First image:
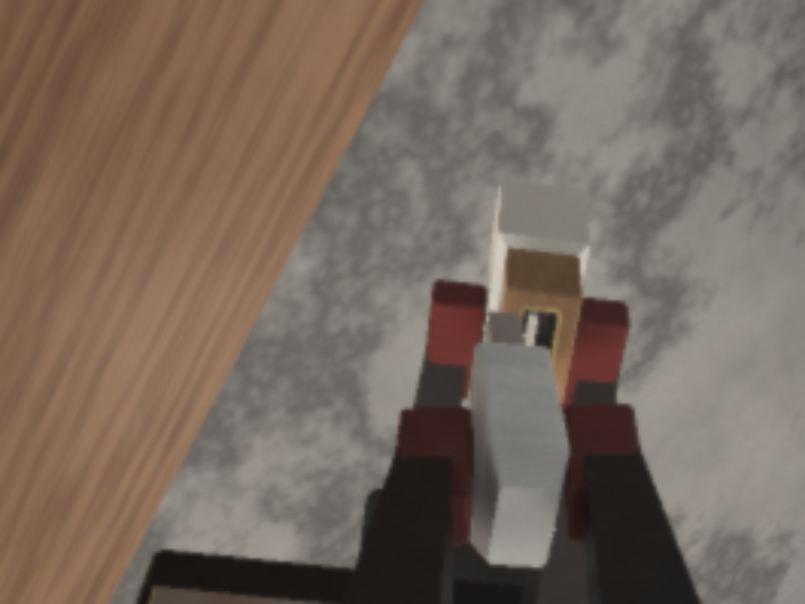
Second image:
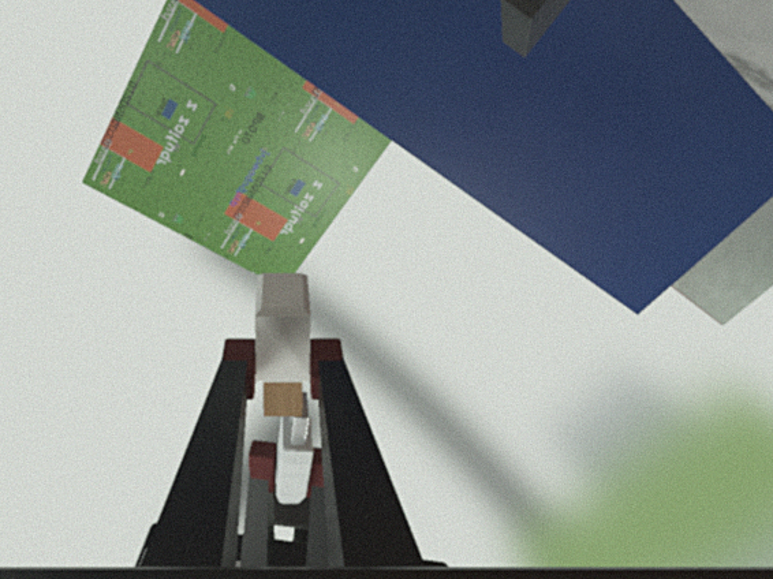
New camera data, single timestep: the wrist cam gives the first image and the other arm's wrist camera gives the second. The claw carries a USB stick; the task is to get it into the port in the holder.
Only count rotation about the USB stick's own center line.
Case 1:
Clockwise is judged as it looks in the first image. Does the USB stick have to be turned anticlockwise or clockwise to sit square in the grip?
Anticlockwise
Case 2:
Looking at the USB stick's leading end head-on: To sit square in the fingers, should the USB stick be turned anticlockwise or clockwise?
Clockwise
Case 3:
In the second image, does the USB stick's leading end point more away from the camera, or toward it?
Toward
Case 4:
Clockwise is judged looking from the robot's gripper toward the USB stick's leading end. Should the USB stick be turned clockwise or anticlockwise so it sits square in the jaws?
Anticlockwise
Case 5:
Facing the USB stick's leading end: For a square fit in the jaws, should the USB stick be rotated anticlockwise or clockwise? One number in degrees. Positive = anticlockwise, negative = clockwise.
-9
